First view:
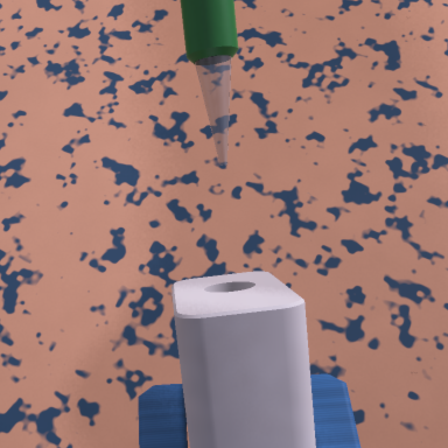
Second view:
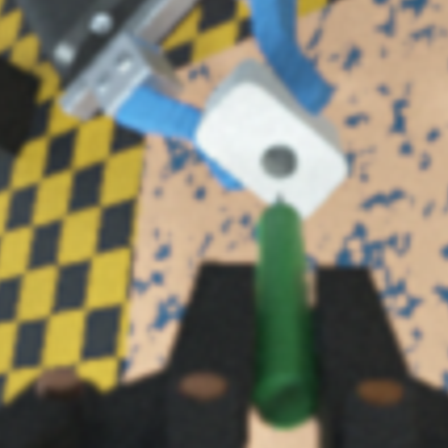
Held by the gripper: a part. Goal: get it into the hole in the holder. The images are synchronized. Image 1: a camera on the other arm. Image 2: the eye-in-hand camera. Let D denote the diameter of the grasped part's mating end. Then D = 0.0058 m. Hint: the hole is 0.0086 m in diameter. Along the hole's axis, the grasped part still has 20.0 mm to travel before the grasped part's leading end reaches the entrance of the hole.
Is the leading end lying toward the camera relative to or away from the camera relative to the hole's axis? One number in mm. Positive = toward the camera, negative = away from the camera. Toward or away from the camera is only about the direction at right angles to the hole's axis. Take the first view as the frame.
-1

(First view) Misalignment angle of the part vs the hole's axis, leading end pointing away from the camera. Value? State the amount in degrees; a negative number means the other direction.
0
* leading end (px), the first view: [223, 165]
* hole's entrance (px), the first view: [229, 286]
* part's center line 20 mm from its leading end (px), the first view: [210, 34]
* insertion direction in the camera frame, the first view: [0.12, 0.98, 0.17]
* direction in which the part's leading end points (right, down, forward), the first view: [0.13, 0.98, 0.17]
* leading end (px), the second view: [279, 194]
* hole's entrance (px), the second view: [279, 161]
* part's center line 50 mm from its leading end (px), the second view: [282, 291]
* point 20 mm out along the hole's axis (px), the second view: [280, 188]
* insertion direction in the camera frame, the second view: [0.07, -0.28, 0.96]
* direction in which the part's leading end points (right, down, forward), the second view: [0.07, -0.28, 0.96]
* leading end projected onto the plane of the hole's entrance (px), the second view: [279, 167]
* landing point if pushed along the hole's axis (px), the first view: [235, 285]
